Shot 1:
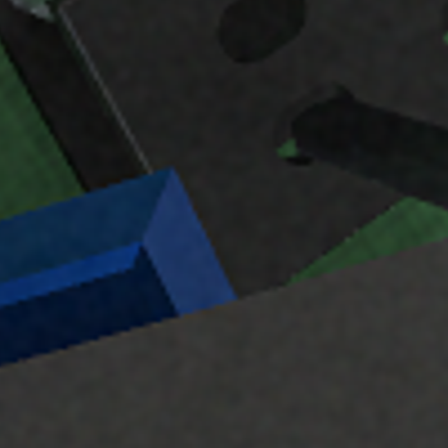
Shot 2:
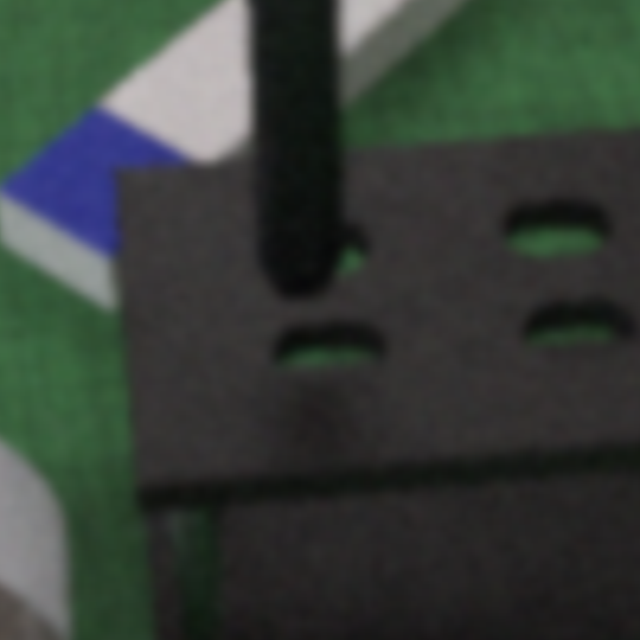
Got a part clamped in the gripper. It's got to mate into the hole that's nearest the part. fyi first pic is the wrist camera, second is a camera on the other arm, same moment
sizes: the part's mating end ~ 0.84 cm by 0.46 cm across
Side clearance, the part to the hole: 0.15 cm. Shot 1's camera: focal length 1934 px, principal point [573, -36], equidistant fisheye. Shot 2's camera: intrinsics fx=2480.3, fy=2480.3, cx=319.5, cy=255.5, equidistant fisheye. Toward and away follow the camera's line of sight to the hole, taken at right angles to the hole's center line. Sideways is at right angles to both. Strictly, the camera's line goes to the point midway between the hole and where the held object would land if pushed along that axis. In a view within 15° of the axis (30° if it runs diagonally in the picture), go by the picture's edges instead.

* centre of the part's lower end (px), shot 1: [310, 120]
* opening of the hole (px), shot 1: [315, 123]
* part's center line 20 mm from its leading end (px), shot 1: [393, 150]
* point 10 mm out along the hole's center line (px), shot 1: [355, 138]
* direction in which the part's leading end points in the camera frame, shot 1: [-0.54, -0.08, 0.84]
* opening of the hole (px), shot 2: [329, 350]
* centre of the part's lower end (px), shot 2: [301, 289]
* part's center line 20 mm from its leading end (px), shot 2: [297, 139]
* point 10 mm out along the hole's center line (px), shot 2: [328, 281]
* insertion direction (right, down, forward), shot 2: [0.01, 0.68, 0.74]
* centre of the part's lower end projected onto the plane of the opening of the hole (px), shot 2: [303, 328]
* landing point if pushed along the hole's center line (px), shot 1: [288, 112]
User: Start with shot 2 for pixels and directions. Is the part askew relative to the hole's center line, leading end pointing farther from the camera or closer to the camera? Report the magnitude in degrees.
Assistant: 1° closer
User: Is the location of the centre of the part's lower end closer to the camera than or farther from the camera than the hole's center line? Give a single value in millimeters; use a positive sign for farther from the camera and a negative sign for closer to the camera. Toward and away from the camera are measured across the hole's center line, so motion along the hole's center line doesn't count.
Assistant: 2.9
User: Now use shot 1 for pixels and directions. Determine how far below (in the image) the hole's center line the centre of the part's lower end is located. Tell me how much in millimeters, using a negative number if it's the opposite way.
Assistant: -0.1
